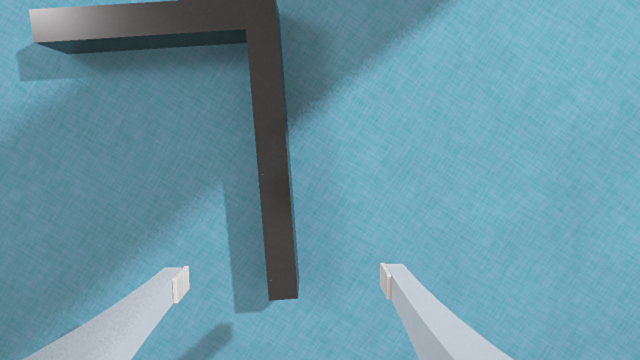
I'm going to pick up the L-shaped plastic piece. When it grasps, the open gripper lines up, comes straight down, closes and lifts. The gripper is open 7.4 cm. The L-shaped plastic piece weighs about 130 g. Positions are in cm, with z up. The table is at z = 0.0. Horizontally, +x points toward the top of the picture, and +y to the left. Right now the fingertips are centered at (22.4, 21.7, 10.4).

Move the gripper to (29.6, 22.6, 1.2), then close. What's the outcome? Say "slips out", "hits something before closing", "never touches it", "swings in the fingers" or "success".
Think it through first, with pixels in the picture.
Open fingertips: (216, 106) and (340, 106)
Their height above the table: 1.2 cm
Way in: clear.
The fingers overlap it by 1.9 cm from their tips.
Width at the pads: 1.7 cm
Once gripped, the pads press on it head-on.
Weight: about 130 g
Center of mass: (225, 103), 2.6 cm horizontally from the middle of where it's gripped
The pads can hold that.
Answer: success

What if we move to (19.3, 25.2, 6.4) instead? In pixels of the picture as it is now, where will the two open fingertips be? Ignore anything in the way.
(144, 312) and (295, 309)

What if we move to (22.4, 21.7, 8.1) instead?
(204, 259) and (371, 257)

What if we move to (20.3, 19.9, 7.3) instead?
(250, 298) and (407, 295)

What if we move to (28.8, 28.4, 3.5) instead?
(96, 119) and (235, 118)

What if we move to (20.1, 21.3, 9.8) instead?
(207, 326) and (388, 323)

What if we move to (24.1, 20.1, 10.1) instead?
(233, 233) and (421, 230)
